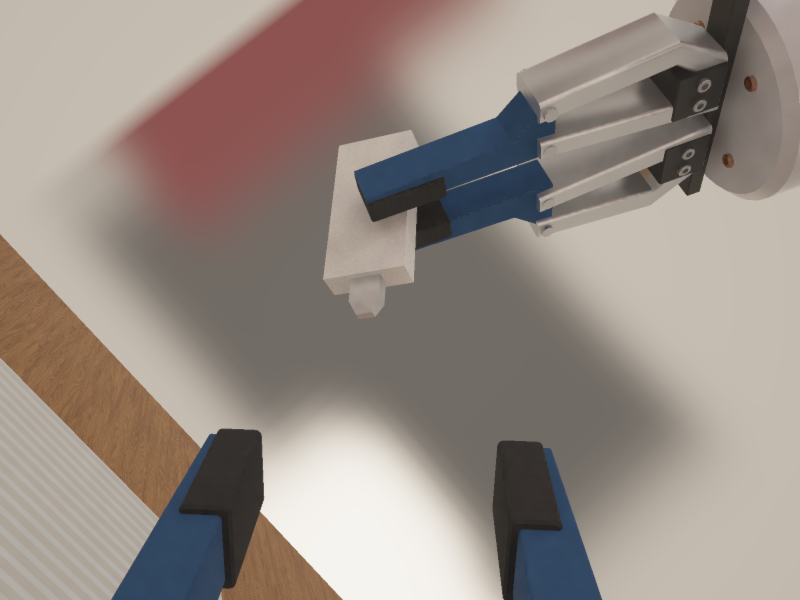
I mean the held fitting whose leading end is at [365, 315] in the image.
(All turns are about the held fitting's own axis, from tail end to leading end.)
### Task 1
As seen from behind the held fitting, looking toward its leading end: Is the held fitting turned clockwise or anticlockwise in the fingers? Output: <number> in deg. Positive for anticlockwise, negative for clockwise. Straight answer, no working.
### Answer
-11.8
